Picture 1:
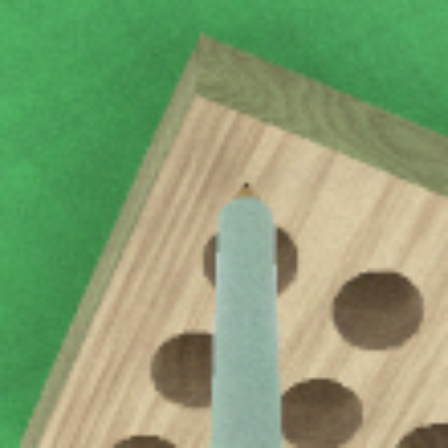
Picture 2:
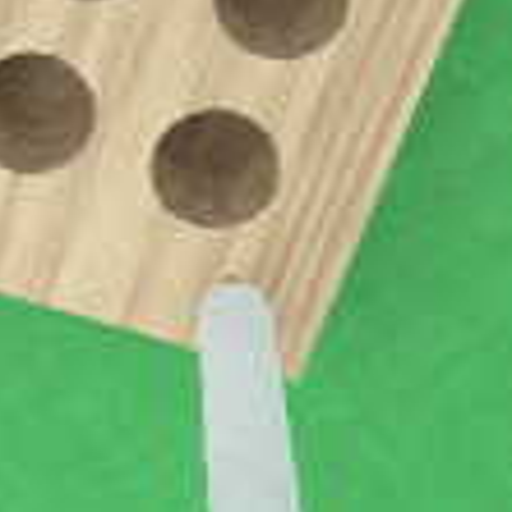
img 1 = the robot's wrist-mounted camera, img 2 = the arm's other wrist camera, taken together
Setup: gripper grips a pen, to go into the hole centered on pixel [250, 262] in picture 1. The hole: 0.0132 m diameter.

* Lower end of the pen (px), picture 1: (246, 186)
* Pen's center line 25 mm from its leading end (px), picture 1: (246, 275)
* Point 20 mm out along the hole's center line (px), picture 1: (251, 336)
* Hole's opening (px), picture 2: (215, 171)
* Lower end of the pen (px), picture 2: (230, 276)
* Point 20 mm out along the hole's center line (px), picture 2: (222, 236)
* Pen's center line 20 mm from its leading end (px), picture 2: (238, 352)
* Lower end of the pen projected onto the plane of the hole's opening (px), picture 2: (230, 275)
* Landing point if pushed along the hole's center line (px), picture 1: (246, 184)

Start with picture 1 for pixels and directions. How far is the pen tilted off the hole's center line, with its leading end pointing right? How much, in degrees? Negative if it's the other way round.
0

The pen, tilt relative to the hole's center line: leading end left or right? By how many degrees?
0°

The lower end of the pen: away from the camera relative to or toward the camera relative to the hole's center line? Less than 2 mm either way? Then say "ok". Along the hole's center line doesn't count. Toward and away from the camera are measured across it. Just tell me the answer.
Toward

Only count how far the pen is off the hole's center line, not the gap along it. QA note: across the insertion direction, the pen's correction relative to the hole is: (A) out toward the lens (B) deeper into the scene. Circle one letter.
B

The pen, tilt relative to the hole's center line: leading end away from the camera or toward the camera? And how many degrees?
0°
